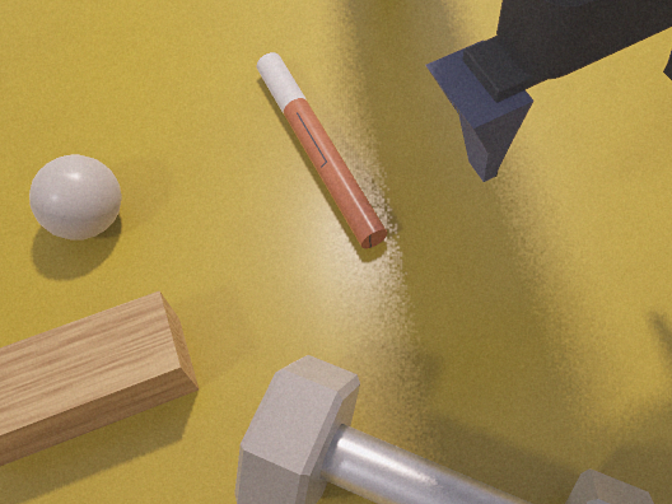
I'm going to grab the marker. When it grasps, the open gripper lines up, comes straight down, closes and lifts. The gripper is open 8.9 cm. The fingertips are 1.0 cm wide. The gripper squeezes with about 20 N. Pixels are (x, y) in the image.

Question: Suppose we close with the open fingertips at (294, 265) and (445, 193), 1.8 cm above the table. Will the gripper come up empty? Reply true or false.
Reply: true
